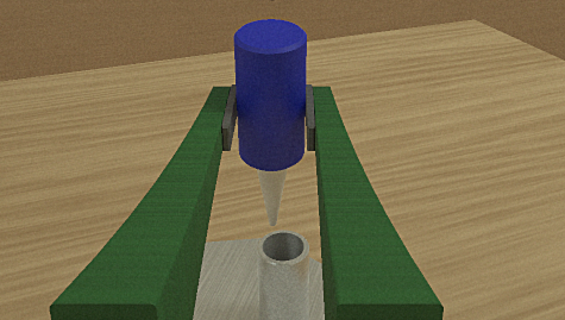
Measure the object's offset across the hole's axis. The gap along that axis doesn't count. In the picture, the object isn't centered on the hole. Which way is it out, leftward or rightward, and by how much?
Leftward, 3.3 mm
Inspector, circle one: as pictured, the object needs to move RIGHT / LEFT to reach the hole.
Right
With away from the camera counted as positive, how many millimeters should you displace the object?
-8.0 mm
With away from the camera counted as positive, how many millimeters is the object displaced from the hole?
8.0 mm
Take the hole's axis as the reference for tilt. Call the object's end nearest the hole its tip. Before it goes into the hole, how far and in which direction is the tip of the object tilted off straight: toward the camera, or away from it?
7° away from the camera
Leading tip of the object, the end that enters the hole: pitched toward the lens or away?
Away
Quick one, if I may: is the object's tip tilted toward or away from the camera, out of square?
Away
